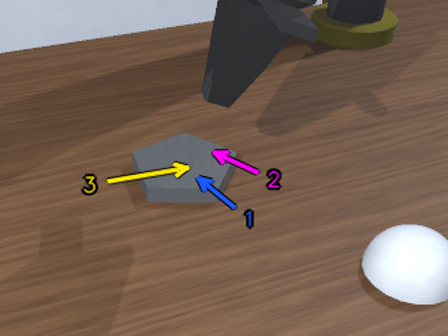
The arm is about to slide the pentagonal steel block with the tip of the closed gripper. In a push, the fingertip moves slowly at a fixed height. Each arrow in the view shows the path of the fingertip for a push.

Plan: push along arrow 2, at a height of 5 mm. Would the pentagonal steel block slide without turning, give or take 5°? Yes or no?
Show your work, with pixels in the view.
The push goes from (256, 172) to (215, 153).
In the view, it goes mostly left.
The center of mass is at (183, 168).
The push's line passes above the center of mass.
Pushing left, above the center of mass, turns it counterclockwise.
Answer: No
